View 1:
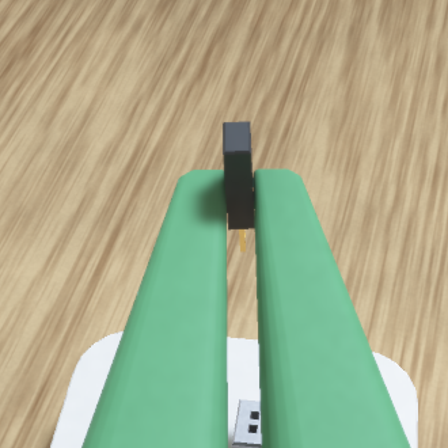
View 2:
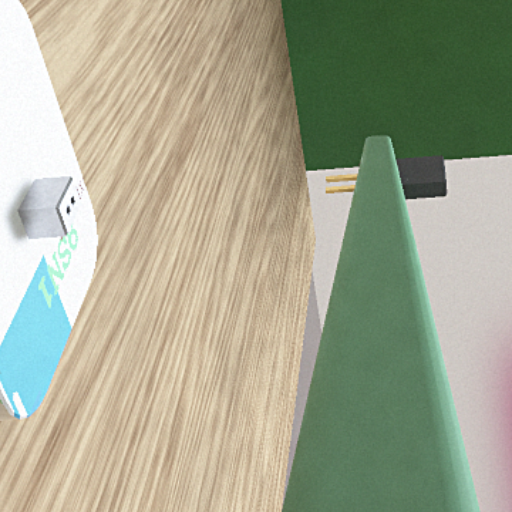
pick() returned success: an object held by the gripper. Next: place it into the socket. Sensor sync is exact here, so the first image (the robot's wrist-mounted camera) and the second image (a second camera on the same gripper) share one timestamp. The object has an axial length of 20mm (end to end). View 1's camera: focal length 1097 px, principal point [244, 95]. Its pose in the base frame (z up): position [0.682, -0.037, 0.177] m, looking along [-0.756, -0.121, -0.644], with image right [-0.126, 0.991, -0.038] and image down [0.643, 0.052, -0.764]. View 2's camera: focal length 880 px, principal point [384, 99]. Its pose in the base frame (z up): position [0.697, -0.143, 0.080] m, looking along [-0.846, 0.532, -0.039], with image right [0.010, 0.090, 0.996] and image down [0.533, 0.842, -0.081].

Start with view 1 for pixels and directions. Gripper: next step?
Turn the object 9 deg clockwise, as seen from its rear end. Then push it straight in.
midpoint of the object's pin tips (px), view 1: [242, 242]
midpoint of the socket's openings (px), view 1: [253, 422]
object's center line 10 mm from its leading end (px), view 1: [239, 191]
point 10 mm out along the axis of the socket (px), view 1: [251, 385]
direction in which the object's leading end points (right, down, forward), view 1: [0.04, 0.76, 0.64]
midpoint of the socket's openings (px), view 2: [70, 205]
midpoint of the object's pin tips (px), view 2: [325, 184]
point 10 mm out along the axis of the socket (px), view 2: [129, 201]
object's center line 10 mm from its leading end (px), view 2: [385, 180]
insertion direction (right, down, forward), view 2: [-1.00, 0.08, 0.04]
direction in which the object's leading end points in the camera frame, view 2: [-1.00, 0.08, 0.04]
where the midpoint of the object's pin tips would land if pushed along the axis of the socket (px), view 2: [70, 204]
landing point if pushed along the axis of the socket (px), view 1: [253, 421]

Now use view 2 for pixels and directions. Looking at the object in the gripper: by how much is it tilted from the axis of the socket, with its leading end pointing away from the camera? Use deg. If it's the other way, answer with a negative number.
0
